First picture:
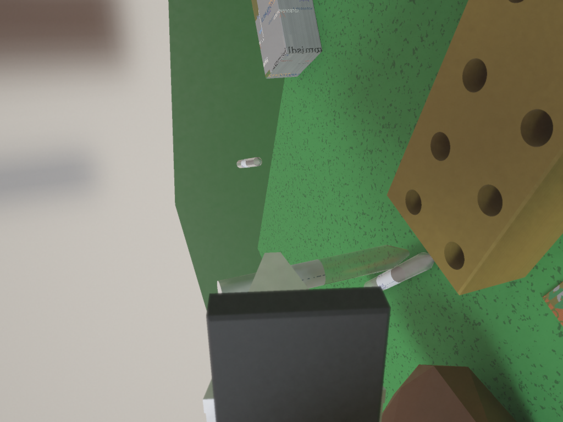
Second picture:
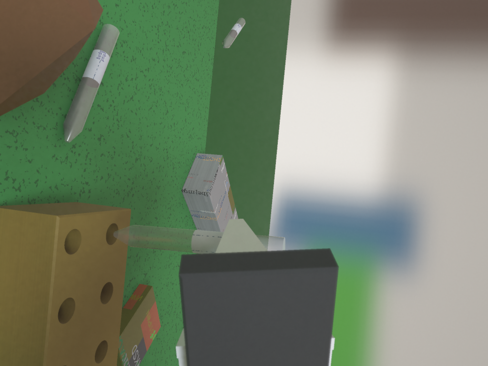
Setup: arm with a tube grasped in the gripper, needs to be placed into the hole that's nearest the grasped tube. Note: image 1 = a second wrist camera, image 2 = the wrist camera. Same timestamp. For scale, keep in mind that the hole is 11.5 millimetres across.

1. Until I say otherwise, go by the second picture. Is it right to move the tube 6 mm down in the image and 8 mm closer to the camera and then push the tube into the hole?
Not yet. Tilt the tube's rear end 3° down in the image, pivoting on its leading end. Then make that move, and push it straight in.

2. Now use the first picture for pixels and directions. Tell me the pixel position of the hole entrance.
(454, 255)

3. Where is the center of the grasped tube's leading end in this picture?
(407, 252)

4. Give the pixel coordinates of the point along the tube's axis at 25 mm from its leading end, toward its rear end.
(353, 264)

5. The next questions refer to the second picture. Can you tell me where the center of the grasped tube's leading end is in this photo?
(114, 234)

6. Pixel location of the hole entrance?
(73, 241)

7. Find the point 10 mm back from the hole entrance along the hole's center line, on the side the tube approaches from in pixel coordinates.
(92, 244)

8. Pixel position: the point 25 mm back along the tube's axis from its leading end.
(165, 238)

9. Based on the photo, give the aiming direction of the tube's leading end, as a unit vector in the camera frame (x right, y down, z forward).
[-0.97, -0.05, 0.22]

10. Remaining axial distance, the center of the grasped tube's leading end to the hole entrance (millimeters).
15 mm

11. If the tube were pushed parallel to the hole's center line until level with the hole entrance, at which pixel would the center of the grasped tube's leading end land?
(86, 230)

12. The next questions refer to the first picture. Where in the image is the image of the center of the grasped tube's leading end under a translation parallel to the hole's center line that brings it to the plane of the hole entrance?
(437, 245)
